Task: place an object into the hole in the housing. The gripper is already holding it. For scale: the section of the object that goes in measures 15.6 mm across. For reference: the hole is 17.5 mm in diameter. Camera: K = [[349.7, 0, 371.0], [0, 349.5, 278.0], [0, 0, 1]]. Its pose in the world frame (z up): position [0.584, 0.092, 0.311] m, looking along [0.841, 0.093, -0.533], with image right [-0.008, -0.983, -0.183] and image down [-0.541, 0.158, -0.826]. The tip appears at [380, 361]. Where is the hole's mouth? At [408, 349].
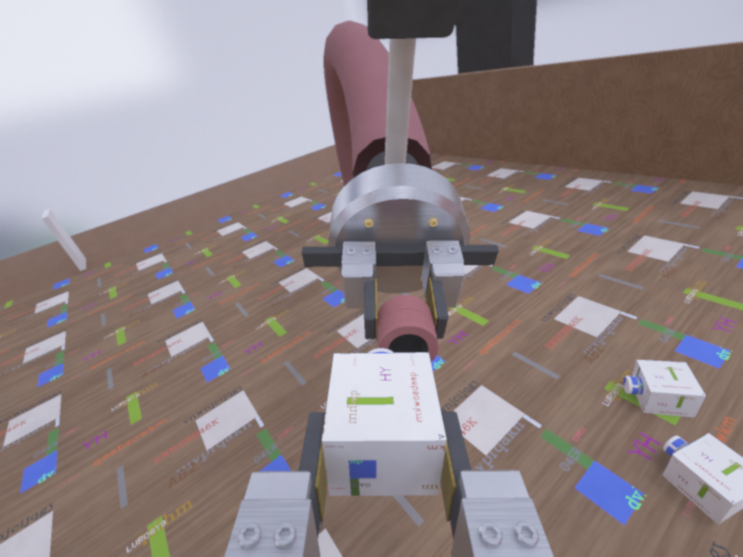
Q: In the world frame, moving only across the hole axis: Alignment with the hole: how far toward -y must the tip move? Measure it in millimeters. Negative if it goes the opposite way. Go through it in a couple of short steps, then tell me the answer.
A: Move to the right ≈ 12.3 mm, along [0.00, -1.00, -0.09]
Move further from the camera ≈ -2.7 mm, along [-0.05, 0.09, -0.99]
y: 12.3 × -1.0 + -2.7 × 0.09 = -12.5 mm
Final answer: 12.5

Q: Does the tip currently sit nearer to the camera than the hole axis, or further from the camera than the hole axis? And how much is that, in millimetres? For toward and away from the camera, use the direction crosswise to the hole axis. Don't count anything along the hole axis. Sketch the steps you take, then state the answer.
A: Tip at [380, 361], hole at [408, 349]
Gap along the axis ≈ 3.3 mm
Pushed straight in, it lands at [380, 356]
Its miss has a component of 4.8 px further from the camera
Scale that way ≈ 1.74 px/mm
Offset = 4.8 / 1.74 = 2.8 mm
Final answer: further, 2.8 mm

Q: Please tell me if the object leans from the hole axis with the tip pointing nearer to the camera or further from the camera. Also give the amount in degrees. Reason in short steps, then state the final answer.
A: If it were straight, the object would be seen about 43° from end-on
It's seen about 43° from end-on
Its rear end leans 43 - 43 = 0°
Final answer: 0°

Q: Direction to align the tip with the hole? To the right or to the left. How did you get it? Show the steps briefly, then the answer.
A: Tip at [380, 361], hole at [408, 349]
Gap along the axis ≈ 3.3 mm
Pushed straight in, it lands at [380, 356]
Its miss has a component of 28.2 px to the left
Scale that way ≈ 2.3 px/mm
Offset = 28.2 / 2.3 = 12.3 mm
Final answer: right

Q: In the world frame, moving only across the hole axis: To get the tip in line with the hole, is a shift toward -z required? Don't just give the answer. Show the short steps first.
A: Move to the right ≈ 12.3 mm, along [0.00, -1.00, -0.09]
Move further from the camera ≈ -2.7 mm, along [-0.05, 0.09, -0.99]
z: 12.3 × -0.09 + -2.7 × -0.99 = 1.6 mm
Final answer: no

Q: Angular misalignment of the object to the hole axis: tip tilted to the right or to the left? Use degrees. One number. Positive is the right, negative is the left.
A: 0

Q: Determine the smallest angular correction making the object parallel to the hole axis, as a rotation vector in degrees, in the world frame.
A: [0, 0, 0]

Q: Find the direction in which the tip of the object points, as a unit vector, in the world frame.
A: [1.00, 0.00, -0.05]

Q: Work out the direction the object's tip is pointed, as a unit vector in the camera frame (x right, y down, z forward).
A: [0.00, -0.50, 0.87]

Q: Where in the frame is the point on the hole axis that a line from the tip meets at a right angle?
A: [408, 354]
